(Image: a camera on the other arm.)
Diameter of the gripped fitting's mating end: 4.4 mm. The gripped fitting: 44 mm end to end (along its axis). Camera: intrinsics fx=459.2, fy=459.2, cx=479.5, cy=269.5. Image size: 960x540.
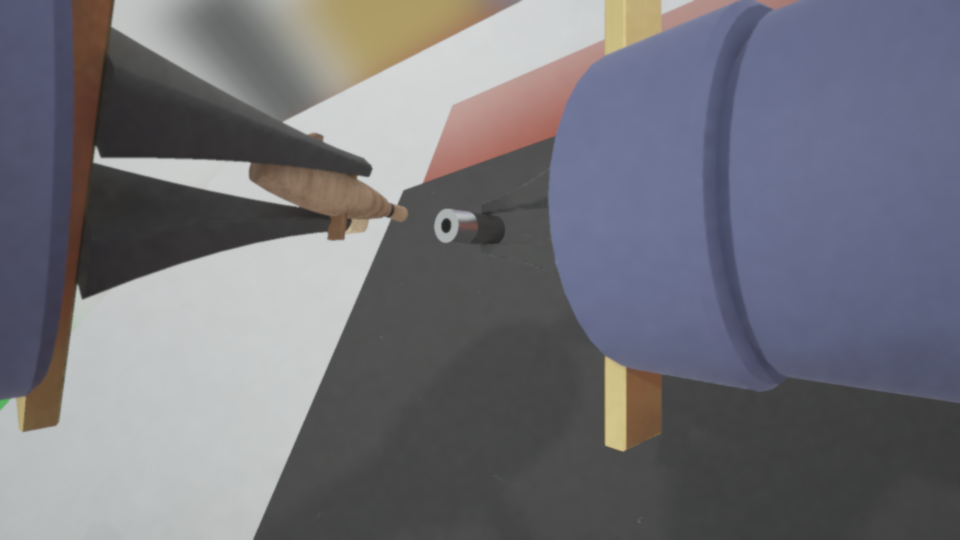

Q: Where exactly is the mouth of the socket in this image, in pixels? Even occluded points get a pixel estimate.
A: (446, 225)
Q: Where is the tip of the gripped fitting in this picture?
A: (402, 214)
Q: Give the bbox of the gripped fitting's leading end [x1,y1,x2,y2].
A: [397, 207, 408, 221]
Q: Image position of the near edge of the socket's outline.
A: (451, 226)
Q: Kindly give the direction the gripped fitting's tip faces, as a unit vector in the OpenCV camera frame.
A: [0.58, 0.13, 0.80]
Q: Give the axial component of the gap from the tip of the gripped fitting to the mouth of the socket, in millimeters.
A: 18.0
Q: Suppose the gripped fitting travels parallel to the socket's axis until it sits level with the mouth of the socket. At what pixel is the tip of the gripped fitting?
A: (446, 219)
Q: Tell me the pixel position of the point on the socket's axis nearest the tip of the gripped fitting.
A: (402, 221)
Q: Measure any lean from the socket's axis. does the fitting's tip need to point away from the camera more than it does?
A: no
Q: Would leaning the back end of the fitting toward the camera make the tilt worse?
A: Yes
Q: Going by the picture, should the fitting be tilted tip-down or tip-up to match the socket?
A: tip-up
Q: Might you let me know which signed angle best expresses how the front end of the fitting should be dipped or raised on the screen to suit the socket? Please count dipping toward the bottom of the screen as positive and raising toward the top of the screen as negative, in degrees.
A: -8°
